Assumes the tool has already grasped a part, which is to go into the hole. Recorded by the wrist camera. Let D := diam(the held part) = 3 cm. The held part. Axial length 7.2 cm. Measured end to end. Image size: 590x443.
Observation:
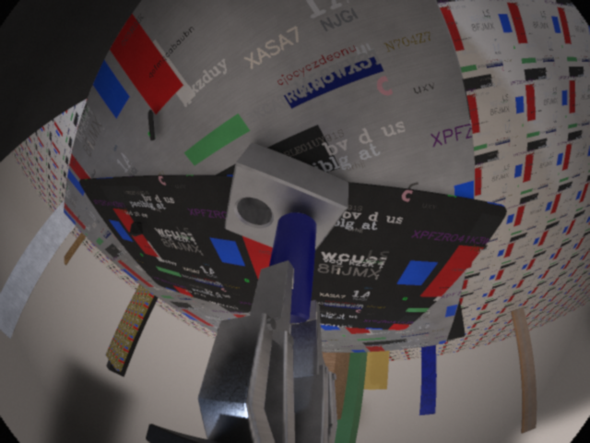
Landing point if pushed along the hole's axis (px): [298, 219]

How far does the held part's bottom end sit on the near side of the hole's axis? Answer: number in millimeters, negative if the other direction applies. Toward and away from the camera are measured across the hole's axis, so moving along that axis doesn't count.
+11.8

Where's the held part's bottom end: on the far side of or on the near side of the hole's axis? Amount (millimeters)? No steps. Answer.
Near side, 11.8 mm

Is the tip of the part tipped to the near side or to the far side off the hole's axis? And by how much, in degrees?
Near side, 5 degrees
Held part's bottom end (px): [297, 223]
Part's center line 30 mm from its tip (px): [292, 258]
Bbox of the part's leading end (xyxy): [280, 212, 314, 233]
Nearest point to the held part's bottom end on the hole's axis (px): [251, 217]

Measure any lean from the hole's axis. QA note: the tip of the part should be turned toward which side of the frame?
Right

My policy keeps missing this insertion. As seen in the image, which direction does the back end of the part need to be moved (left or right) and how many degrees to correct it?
Left, 6 degrees
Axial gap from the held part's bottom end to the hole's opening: 4.9 mm
